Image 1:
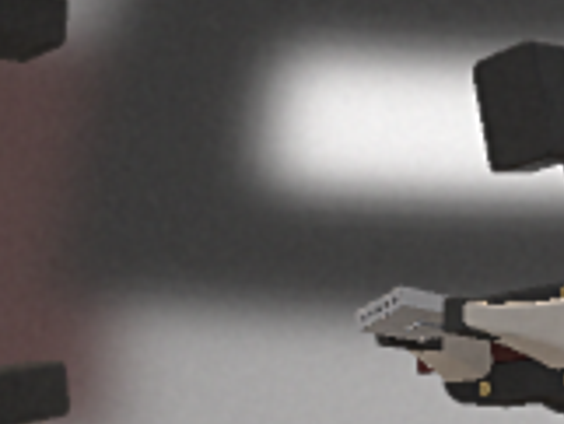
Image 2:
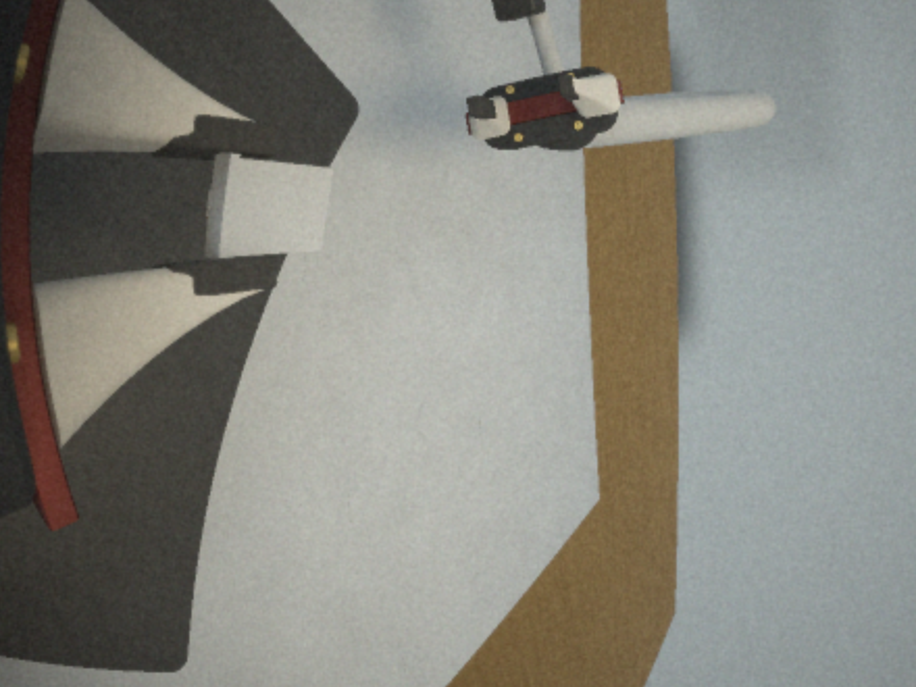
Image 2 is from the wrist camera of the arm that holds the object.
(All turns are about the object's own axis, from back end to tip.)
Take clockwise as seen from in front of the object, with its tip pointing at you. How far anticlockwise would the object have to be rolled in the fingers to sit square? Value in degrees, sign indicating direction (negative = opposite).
-14
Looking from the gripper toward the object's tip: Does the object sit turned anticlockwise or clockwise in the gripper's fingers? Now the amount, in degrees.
clockwise, 14°
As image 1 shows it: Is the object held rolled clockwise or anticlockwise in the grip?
anticlockwise
